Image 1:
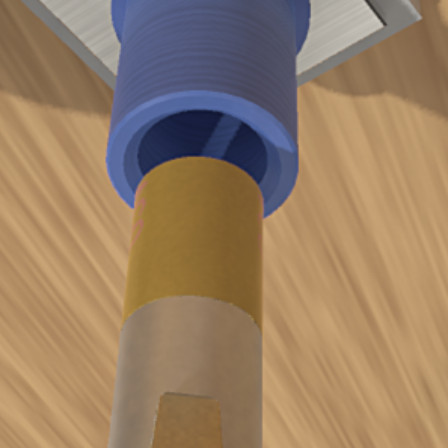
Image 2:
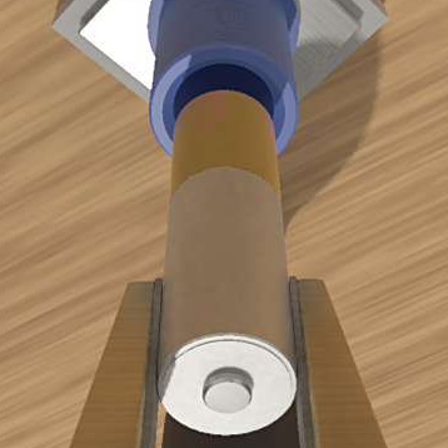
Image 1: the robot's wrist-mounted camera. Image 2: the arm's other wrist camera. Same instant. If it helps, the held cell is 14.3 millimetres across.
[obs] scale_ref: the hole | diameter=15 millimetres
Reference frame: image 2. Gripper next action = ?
It's lined up and straight, so slide it straight in.
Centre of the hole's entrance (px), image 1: (202, 169)
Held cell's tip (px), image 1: (199, 202)
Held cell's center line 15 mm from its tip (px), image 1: (193, 304)
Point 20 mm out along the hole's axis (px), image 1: (195, 301)
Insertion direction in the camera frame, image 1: [0.00, -0.76, 0.66]
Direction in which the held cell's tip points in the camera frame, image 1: [0.00, -0.76, 0.65]
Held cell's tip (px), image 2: (224, 133)
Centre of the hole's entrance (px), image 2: (223, 114)
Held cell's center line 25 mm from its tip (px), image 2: (225, 239)
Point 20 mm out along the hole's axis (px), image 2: (224, 190)
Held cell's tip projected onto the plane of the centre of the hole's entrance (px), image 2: (223, 115)
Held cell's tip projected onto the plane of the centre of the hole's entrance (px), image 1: (201, 168)
